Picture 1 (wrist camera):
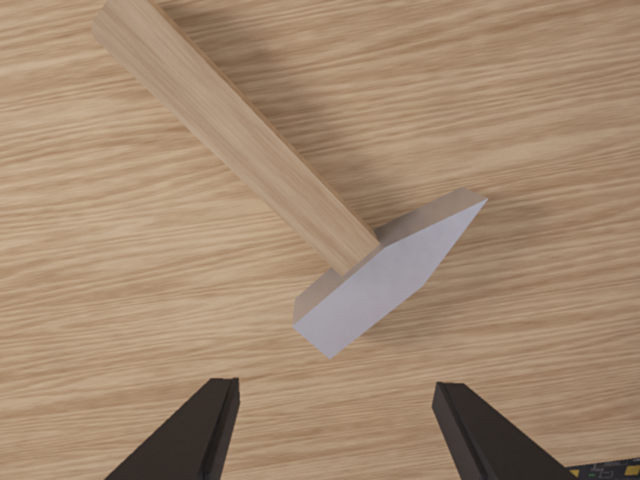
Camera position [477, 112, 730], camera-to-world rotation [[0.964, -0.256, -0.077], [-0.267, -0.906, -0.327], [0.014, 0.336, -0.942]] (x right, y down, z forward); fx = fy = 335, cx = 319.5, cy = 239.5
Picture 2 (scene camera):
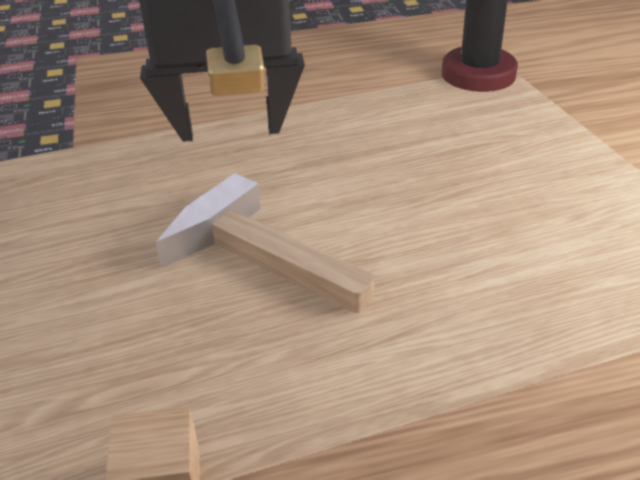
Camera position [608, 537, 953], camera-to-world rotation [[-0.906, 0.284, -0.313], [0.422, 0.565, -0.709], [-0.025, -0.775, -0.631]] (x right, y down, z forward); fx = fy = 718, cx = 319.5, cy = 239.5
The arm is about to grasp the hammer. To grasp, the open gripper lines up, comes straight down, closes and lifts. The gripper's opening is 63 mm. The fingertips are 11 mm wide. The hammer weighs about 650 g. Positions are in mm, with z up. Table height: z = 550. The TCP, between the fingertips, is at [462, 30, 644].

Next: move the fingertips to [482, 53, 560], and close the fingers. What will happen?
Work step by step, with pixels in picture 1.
Open fingertips: [293, 229] and [411, 232]
Their height above the table: 10 mm
Way in: a finger hits the hammer at [426, 236].
Answer: A finger hits the hammer on the way in.

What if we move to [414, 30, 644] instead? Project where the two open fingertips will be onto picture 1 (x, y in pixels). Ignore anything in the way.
[103, 422] and [292, 425]

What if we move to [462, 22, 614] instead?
[262, 349] and [412, 352]
